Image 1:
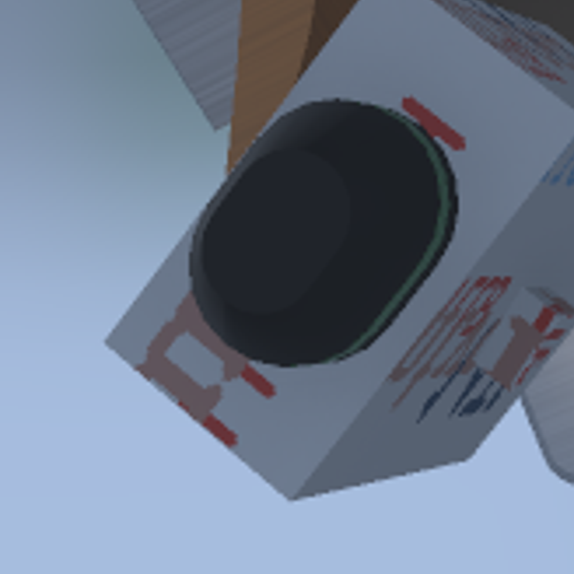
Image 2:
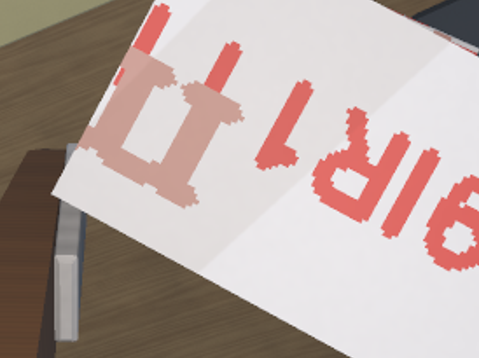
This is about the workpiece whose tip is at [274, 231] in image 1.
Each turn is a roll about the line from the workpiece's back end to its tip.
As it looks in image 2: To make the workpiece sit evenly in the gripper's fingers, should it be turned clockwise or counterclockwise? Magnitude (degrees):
27 degrees counterclockwise
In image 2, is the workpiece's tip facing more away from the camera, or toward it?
away
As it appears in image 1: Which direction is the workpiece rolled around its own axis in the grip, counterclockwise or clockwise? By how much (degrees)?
27 degrees counterclockwise
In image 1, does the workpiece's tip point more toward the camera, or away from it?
toward
